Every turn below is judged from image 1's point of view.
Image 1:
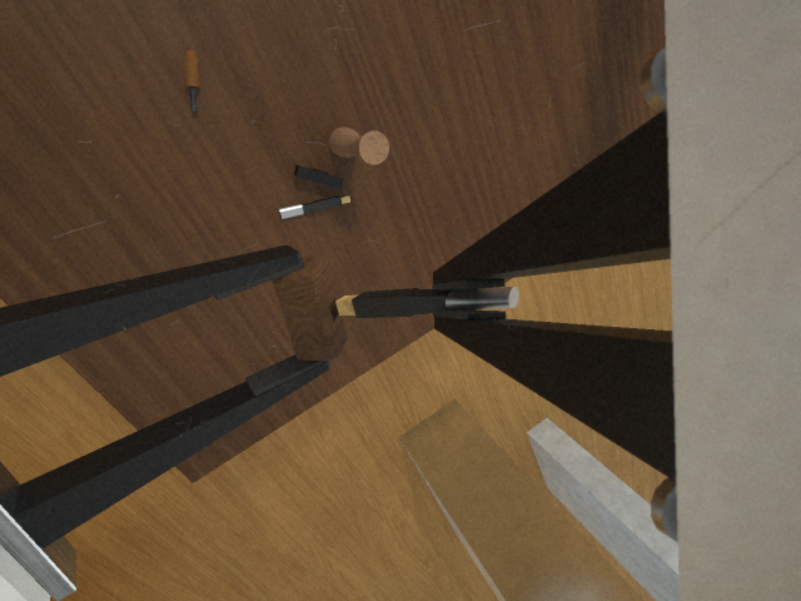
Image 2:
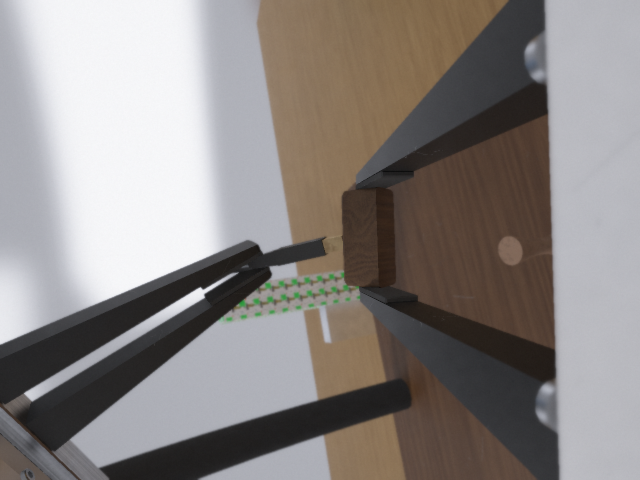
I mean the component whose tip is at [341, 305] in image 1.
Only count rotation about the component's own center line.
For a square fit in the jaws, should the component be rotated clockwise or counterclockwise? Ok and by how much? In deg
clockwise, 19.6°
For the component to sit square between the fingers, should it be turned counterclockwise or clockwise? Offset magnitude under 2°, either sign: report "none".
clockwise
